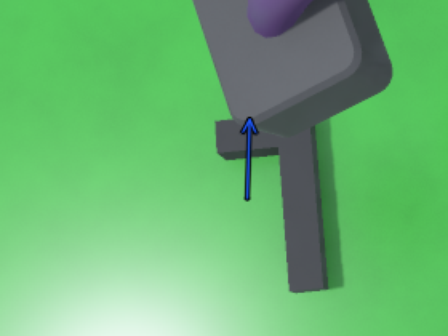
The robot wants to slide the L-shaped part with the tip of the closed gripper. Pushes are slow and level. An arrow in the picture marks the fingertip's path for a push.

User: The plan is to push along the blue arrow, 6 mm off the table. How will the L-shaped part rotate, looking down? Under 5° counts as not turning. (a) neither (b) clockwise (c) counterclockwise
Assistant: b

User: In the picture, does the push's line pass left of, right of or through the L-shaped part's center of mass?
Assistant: Left of it

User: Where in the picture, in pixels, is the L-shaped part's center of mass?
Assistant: (289, 185)

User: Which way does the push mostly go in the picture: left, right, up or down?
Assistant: up
